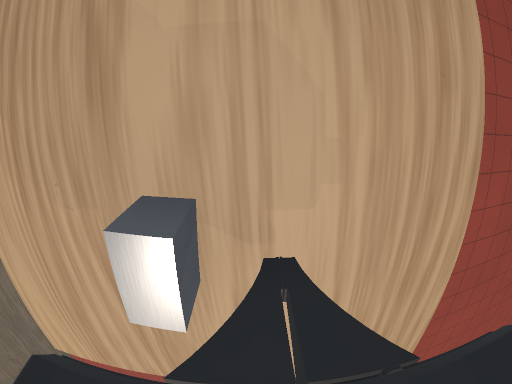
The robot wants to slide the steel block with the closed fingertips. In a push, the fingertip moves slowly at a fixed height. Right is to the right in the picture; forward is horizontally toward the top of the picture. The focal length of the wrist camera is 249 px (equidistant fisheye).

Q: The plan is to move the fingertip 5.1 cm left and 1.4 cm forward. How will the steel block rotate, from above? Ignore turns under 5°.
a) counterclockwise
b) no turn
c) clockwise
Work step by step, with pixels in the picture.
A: The push goes from (278, 263) to (159, 233).
In the picture, it goes mostly left.
The center of mass is at (160, 262). Projected to the push's height, it's at (164, 255).
The push's line passes above the center of mass.
Pushing left, above the center of mass, turns it counterclockwise.
Answer: a
